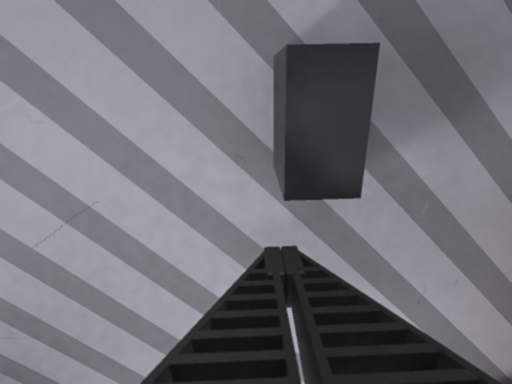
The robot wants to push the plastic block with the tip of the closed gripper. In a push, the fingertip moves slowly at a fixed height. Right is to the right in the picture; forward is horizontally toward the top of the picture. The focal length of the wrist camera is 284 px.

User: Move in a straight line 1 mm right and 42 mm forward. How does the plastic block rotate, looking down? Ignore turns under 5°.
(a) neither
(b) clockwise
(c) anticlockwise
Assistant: b
